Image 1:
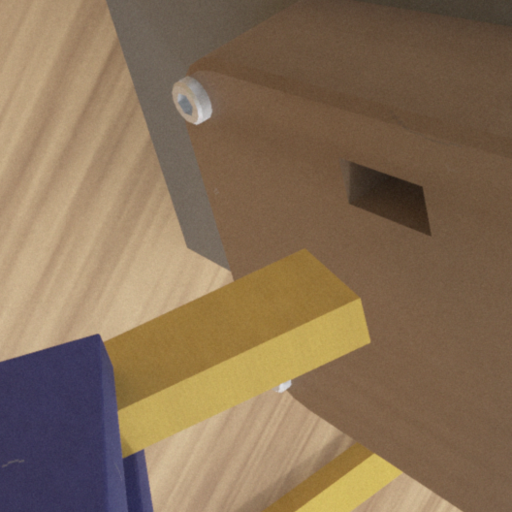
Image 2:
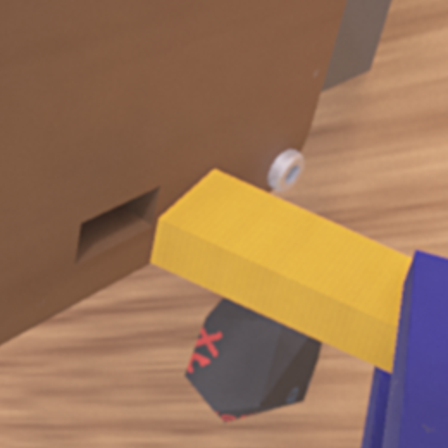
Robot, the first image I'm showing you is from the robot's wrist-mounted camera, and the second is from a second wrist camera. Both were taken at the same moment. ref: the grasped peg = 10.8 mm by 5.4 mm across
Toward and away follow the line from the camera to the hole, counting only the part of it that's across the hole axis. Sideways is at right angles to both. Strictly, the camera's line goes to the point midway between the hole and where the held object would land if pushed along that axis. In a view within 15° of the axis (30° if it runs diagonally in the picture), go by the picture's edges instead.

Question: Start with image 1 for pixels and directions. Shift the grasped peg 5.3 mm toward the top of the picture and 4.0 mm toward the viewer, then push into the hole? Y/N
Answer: No. Swing the grasped peg's rear end 8 deg toward the bottom of the picture and 10 deg toward the viewer, pivoting on its tip. Then make that move, and guide it straight in.
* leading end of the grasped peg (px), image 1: x=336, y=293
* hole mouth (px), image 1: x=383, y=195
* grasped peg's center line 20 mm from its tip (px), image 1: x=150, y=380
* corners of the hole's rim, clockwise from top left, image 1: x=338, y=157, x=422, y=186, x=431, y=236, x=348, y=203
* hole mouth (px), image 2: x=118, y=224
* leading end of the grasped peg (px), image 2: x=183, y=214
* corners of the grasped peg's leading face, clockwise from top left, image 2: x=158, y=218, x=214, y=169, x=205, y=210, x=150, y=262
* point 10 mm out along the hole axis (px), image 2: x=190, y=274
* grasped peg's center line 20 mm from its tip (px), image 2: x=366, y=297
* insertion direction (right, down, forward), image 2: [-0.82, -0.50, 0.26]
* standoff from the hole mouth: 7.9 mm
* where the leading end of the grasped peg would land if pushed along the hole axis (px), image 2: x=124, y=174
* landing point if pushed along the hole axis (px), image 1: x=397, y=252
